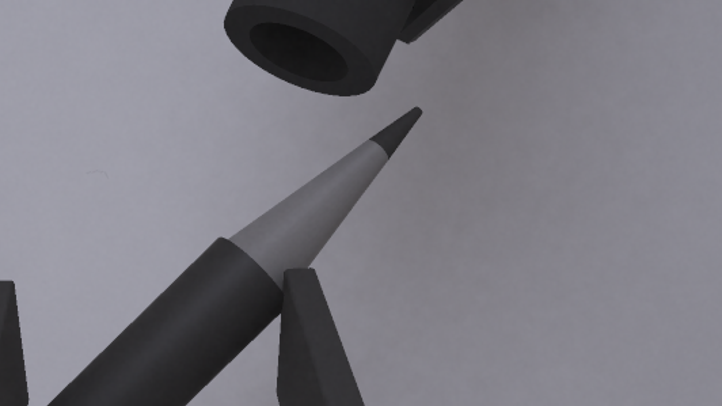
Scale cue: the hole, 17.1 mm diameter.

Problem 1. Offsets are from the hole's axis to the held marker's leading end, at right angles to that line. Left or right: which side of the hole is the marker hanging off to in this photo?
right
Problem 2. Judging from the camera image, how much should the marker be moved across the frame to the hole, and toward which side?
21.1 mm toward the left
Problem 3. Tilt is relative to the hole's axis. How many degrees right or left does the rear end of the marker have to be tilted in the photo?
19° right.
